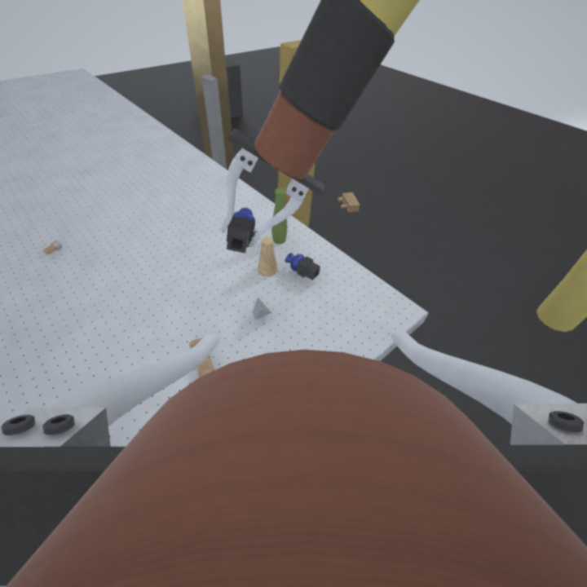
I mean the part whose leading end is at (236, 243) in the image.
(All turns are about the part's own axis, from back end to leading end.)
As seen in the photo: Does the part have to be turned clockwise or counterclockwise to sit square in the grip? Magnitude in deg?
18° clockwise

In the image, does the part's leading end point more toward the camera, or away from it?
toward

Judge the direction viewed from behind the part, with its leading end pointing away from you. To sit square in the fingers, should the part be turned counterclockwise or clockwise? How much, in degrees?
18° counterclockwise

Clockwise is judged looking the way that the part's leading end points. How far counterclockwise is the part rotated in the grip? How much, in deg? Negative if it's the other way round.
-18

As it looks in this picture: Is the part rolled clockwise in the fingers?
no
